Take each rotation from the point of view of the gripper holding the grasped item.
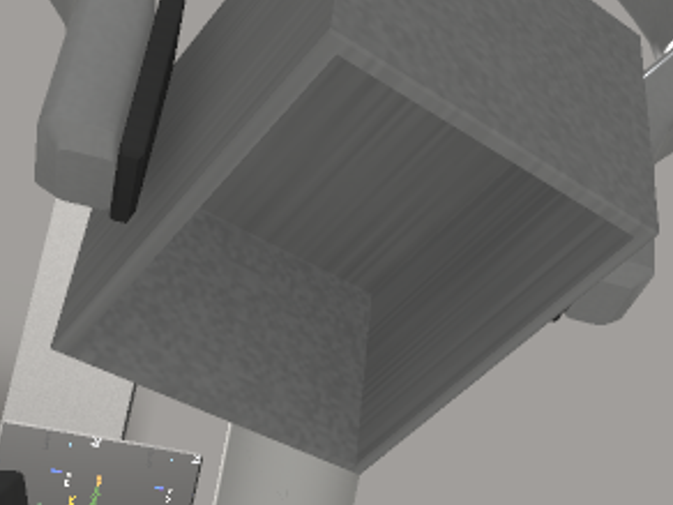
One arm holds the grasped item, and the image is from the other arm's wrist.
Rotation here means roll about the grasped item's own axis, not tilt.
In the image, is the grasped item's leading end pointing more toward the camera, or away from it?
toward
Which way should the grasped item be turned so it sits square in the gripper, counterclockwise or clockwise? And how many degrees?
clockwise, 20°
